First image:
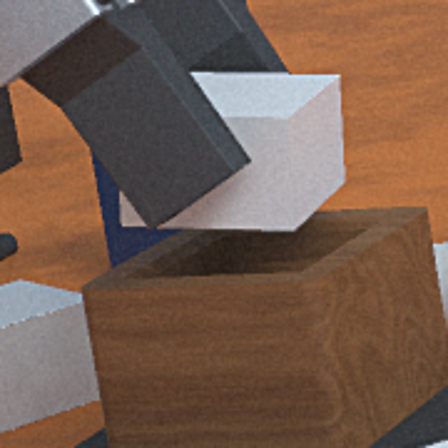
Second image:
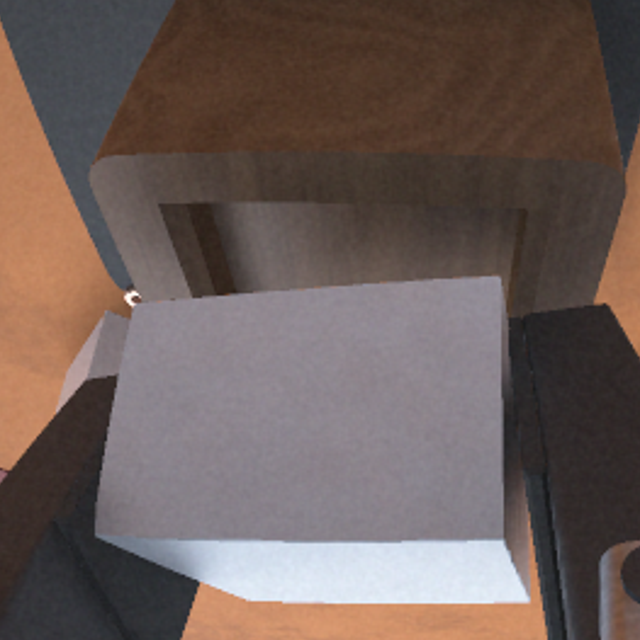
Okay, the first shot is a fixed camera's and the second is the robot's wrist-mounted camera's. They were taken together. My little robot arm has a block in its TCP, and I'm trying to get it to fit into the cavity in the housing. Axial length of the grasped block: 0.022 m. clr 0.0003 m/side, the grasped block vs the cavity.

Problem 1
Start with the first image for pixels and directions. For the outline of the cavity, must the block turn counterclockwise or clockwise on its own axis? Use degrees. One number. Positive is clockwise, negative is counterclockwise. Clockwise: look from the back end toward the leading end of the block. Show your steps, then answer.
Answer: Across its leading end, its midline runs from [152, 202] to [320, 206]
Matched to the cavity, that would run from [158, 198] to [314, 210]
So it's rolled about 10° counterclockwise
So: 10

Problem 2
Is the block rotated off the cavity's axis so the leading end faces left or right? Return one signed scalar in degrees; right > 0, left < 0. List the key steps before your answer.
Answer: Leading end at [235, 204]
20 mm back along its center line: [229, 103]
If it were straight, that would be at [218, 103]
The difference has a component of 10.9 px right
At about 5.28 px/mm, that's 10.9 / 5.28 = 2.1 mm
Its back end leans asin(2.1 / 20) = 6° that way, so its leading end points left
So: -6

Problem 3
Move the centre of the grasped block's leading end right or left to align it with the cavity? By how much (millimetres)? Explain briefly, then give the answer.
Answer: Leading end at [235, 204], cavity at [257, 246]
Gap along the axis ≈ 8.7 mm
Pushed straight in, it lands at [243, 247]
Its miss has a component of 14.6 px left
Scale that way ≈ 5.24 px/mm
Offset = 14.6 / 5.24 = 2.8 mm
So: right, 2.8 mm

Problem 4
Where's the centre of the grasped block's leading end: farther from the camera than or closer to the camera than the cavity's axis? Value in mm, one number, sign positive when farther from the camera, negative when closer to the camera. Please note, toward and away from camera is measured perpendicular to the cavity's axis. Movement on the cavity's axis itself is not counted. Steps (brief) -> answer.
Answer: The first image: leading end at [235, 204], cavity at [257, 246]
The second image: leading end at [353, 370], cavity at [361, 321]
Let g be the gap along the axis, d the offset away from the first image's camera, and s the offset to the right in the first image
s ≈ -2.8 mm
In the first image it looks 8.8 mm out along the axis: 0.97 g + 0.23 d = 8.8
In the second image it looks -0.3 mm across the axis (right is positive): 0.79 d + 0.61 s = -0.3
Solving: g = 8.6 mm, d = 1.8 mm
So: 1.8

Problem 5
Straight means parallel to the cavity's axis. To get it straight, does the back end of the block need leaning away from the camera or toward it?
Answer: Away from the camera

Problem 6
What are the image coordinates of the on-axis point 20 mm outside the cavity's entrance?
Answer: [241, 146]

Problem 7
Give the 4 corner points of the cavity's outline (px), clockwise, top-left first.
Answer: [135, 275], [222, 226], [376, 218], [296, 269]

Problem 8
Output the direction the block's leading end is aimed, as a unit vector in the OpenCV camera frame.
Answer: [0.02, 0.98, 0.22]

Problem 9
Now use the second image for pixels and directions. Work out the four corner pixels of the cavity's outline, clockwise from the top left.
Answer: [180, 217], [529, 223], [500, 399], [244, 392]

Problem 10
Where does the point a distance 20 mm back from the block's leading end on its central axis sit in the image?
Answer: [342, 560]

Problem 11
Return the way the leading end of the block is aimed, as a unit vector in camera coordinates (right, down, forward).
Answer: [-0.02, -0.90, 0.43]

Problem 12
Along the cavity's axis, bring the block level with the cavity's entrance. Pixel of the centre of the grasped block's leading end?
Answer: [360, 304]

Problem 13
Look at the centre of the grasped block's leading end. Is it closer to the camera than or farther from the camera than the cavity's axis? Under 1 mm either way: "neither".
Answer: closer

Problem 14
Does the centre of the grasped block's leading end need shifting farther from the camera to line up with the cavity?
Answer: yes
